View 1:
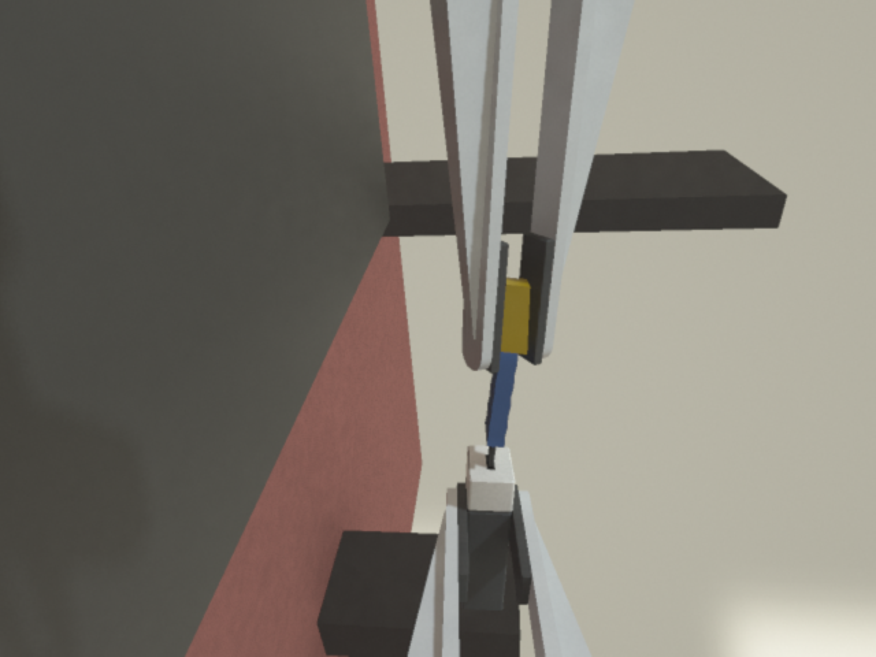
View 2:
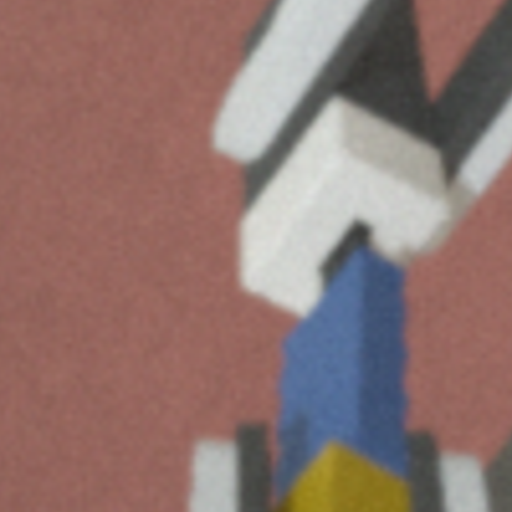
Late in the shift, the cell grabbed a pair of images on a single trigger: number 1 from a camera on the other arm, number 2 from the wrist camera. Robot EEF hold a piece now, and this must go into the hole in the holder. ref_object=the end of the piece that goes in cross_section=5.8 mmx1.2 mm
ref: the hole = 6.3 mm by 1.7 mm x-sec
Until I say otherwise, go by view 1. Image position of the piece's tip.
x=490, y=461
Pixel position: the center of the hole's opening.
x=490, y=462
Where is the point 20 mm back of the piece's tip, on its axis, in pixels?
x=500, y=391
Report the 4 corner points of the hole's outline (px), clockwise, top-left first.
x=486, y=455, x=492, y=455, x=494, y=469, x=487, y=469
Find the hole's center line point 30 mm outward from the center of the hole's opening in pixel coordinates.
x=498, y=355
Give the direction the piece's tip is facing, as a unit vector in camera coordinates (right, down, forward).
[-0.10, 0.94, 0.33]
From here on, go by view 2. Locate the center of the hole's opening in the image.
x=345, y=249
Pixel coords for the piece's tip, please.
x=345, y=252
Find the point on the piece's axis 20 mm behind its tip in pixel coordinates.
x=341, y=403
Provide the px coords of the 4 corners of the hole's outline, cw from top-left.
x=357, y=219, x=373, y=228, x=334, y=280, x=317, y=271
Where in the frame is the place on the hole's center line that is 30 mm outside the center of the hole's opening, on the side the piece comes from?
x=365, y=495
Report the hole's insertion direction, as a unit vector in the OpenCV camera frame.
[0.01, -0.41, 0.91]
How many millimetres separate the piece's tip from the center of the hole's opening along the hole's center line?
0.2 mm
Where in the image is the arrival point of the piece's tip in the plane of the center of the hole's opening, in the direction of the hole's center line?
x=345, y=250
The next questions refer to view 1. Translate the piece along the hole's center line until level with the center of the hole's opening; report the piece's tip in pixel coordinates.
x=490, y=462
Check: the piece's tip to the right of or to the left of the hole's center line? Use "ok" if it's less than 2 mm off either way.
ok
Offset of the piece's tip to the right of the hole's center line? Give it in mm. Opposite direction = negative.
0.0
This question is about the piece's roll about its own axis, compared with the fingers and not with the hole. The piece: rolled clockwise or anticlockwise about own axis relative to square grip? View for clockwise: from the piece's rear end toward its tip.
Clockwise
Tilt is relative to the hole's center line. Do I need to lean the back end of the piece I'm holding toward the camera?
Yes.
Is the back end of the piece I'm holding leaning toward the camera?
No.
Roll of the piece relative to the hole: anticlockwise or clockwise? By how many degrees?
1° clockwise
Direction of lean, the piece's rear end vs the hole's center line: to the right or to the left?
Right
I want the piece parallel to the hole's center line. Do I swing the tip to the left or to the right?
Right
